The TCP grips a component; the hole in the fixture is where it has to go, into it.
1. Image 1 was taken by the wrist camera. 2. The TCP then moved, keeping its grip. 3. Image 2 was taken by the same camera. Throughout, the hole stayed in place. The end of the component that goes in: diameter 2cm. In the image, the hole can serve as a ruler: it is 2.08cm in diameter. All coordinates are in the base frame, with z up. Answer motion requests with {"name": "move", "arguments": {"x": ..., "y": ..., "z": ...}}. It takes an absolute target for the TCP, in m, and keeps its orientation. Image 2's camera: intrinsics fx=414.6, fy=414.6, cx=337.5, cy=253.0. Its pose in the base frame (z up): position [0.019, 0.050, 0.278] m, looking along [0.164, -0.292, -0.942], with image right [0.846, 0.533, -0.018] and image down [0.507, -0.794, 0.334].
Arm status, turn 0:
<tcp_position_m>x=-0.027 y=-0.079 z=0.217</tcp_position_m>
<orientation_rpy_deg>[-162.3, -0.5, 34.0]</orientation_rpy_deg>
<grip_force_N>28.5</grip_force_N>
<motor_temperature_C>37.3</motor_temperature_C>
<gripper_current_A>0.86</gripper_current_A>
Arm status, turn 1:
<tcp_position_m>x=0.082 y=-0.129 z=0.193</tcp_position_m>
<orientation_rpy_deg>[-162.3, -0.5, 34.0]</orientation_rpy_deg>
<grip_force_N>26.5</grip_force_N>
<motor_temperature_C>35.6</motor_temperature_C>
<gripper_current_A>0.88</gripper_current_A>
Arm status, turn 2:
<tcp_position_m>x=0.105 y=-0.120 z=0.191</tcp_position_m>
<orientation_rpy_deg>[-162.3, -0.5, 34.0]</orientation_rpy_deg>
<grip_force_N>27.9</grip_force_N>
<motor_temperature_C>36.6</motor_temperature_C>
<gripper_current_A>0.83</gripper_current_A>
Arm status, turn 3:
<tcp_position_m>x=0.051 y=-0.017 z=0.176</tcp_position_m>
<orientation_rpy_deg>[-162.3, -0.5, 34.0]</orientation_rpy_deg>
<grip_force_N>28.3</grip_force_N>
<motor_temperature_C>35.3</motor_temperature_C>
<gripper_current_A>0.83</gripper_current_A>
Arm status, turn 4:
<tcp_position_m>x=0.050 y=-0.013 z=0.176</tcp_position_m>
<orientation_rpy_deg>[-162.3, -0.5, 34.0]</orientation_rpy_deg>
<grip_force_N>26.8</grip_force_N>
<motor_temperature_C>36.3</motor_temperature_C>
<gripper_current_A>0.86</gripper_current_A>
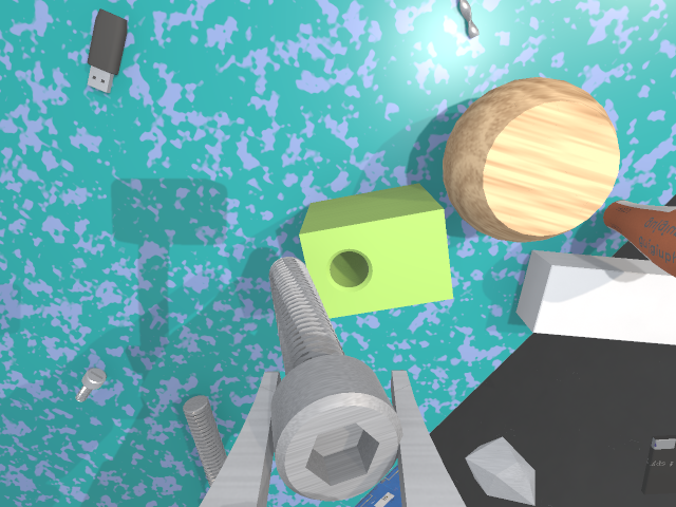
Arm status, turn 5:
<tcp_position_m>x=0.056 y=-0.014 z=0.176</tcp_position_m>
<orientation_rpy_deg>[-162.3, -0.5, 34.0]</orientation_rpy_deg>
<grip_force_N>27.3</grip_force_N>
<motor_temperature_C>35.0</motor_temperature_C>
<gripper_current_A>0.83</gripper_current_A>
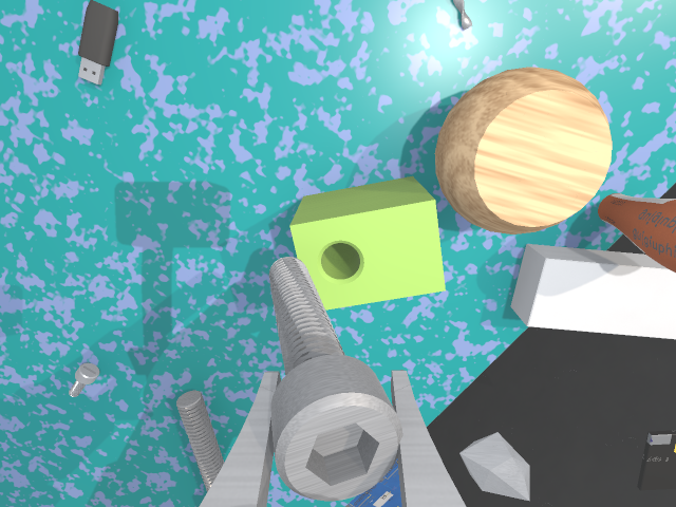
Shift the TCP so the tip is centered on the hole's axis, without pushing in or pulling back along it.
{"name": "move", "arguments": {"x": 0.077, "y": 0.002, "z": 0.176}}
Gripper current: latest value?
0.83 A
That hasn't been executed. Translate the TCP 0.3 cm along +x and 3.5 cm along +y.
{"name": "move", "arguments": {"x": 0.059, "y": 0.021, "z": 0.176}}
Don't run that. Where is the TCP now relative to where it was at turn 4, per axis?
x=0.006 y=-0.001 z=0.000
